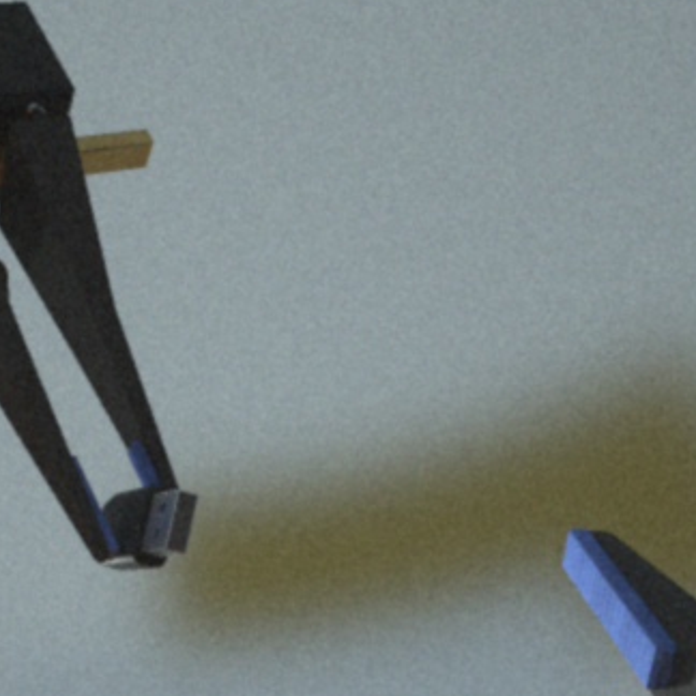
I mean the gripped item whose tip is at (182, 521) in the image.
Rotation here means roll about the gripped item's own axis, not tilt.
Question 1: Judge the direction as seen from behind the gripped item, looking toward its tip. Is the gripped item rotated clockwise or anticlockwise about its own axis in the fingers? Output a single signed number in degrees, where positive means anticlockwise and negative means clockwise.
29

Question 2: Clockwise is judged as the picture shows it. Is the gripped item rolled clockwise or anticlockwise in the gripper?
Clockwise

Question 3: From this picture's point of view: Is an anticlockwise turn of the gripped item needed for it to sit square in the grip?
Yes

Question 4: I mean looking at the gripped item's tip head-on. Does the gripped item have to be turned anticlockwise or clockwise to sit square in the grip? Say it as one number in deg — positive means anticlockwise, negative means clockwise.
29
